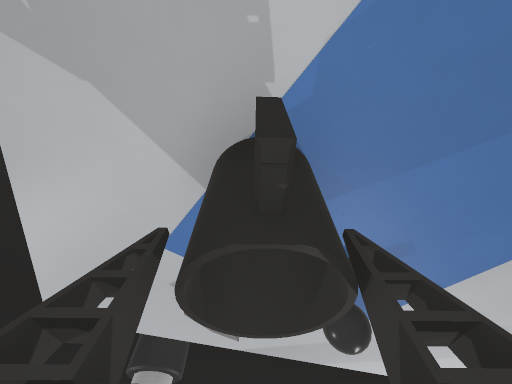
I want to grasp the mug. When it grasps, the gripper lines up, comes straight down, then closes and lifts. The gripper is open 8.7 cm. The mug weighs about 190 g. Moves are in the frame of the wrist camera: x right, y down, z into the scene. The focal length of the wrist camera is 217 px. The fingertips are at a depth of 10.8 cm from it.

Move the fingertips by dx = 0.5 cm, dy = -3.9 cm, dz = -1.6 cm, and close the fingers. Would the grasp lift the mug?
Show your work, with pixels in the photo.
Open fingertips: (164, 145) and (369, 146)
Their height above the table: 4.5 cm
Way in: clear.
The fingers overlap it by 2.8 cm from their tips.
Width at the pads: 1.1 cm
Once gripped, the pads press on it head-on.
Weight: about 190 g
Center of mass: (263, 211), 4.3 cm horizontally from the middle of where it's gripped
The pads can hold that.
Answer: Yes

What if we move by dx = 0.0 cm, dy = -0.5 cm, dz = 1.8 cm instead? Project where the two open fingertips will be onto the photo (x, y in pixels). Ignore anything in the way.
(181, 216) and (330, 218)

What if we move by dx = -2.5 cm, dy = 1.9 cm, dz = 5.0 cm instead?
(162, 243) and (281, 244)

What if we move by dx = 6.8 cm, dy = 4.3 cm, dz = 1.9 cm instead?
(297, 297) and (445, 299)

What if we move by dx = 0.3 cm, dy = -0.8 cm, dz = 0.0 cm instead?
(174, 214) and (349, 215)

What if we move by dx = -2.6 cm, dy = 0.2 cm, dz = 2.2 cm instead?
(139, 227) and (285, 228)

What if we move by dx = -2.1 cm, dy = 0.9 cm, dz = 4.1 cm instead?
(161, 233) and (288, 234)

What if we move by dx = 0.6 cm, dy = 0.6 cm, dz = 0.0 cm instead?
(181, 242) and (356, 243)

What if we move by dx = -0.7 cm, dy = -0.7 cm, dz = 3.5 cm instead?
(179, 210) and (311, 211)
